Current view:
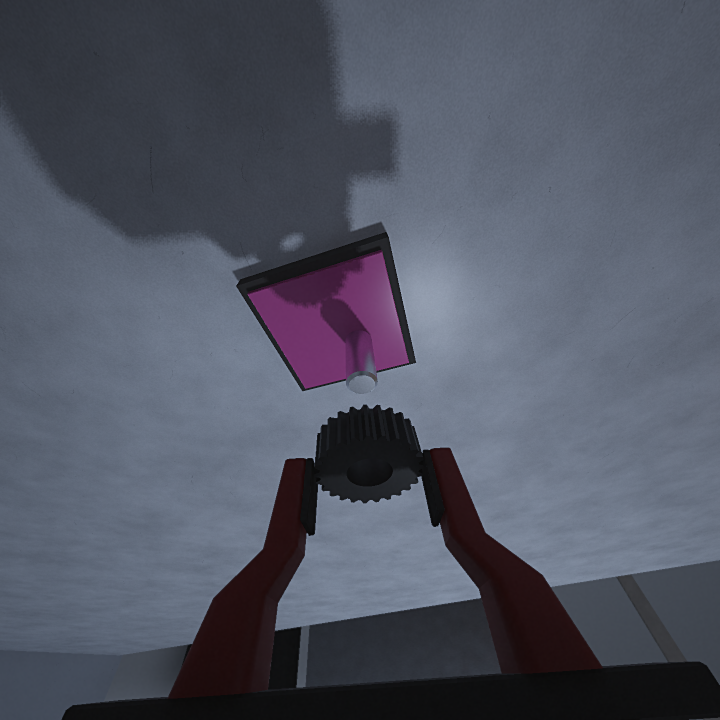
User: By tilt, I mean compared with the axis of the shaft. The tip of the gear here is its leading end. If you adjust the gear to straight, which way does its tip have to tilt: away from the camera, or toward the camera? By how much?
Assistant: Toward the camera, 6 degrees
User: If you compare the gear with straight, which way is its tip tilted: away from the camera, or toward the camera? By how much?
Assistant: Away from the camera, 6 degrees
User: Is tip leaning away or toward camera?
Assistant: away
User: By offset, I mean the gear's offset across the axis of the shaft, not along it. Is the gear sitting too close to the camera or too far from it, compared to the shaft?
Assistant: Too close
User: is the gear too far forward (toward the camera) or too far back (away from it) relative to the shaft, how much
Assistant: too far forward, 2.0 mm
